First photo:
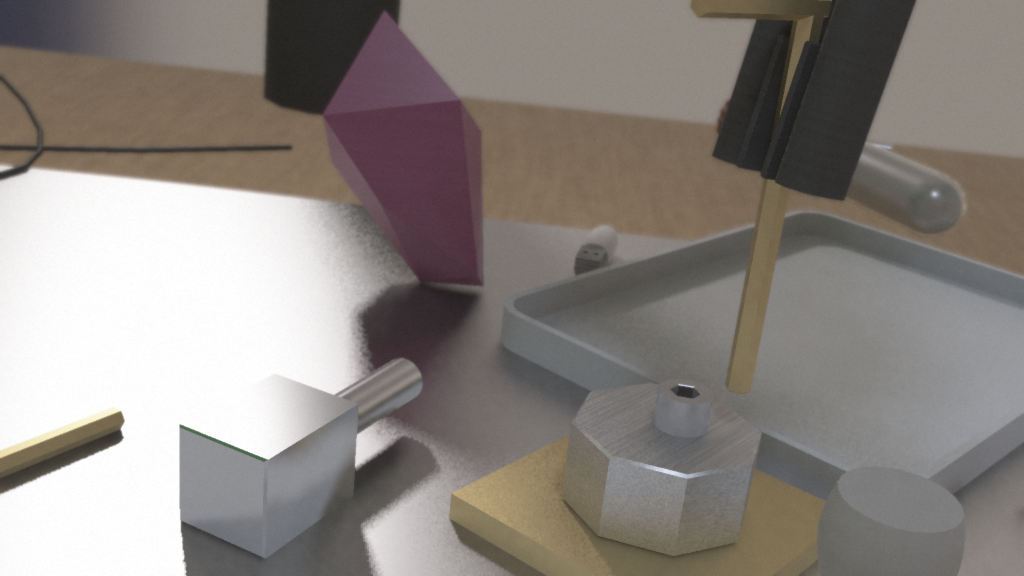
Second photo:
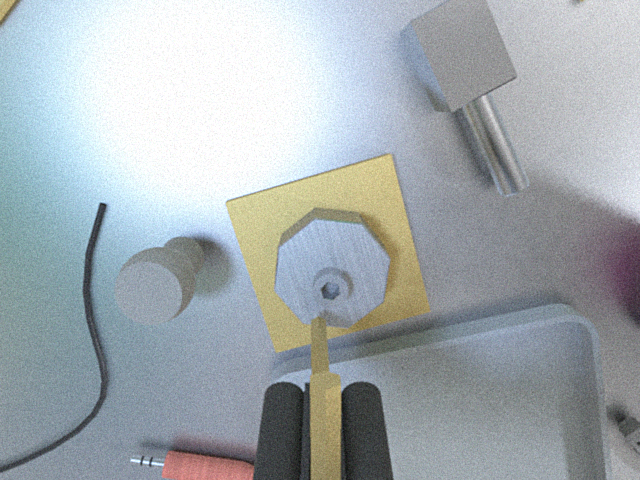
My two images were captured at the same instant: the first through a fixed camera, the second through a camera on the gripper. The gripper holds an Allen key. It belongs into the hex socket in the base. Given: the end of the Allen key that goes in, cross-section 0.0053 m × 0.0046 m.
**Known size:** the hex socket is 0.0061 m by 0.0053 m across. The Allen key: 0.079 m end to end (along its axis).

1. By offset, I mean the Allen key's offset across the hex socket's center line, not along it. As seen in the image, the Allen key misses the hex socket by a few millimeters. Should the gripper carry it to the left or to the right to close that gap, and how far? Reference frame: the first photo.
To the left, 10.0 mm
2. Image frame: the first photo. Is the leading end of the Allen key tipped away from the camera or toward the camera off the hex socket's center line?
toward
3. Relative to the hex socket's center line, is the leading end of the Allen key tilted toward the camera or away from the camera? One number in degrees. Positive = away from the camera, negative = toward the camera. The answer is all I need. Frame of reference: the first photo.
-2
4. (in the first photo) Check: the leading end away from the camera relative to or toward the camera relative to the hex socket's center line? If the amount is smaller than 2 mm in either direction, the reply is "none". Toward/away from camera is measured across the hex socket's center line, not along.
away
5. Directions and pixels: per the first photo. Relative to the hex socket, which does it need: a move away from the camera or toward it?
toward
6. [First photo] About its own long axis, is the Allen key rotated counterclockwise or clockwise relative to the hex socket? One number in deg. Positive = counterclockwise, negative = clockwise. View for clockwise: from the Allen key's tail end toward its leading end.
-16
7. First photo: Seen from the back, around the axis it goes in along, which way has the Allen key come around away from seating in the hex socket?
Clockwise
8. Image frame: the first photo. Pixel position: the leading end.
[737, 389]
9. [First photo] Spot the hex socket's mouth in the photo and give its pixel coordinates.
[685, 391]
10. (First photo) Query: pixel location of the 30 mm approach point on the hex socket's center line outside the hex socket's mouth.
[709, 250]
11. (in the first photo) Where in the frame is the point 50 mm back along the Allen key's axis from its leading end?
[783, 147]
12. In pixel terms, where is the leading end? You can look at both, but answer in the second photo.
[318, 323]
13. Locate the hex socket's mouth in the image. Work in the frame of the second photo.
[330, 291]
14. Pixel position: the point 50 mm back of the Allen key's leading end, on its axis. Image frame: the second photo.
[322, 423]
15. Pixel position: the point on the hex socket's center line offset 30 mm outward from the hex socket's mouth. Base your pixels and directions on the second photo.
[333, 333]
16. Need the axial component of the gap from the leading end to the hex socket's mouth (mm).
0.2 mm
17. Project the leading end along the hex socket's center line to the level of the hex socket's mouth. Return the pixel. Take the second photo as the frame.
[318, 323]
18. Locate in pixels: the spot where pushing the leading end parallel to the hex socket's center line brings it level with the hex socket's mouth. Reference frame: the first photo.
[737, 390]
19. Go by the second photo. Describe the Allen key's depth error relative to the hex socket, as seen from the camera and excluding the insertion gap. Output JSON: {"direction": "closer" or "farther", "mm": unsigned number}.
{"direction": "farther", "mm": 10.5}
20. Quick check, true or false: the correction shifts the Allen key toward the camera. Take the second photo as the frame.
True
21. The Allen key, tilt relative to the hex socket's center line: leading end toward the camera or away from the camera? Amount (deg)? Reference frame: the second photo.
toward, 1 deg
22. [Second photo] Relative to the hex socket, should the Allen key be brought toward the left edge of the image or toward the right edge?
It should be brought toward the right edge.
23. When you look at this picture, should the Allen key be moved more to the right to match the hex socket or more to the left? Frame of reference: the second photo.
right
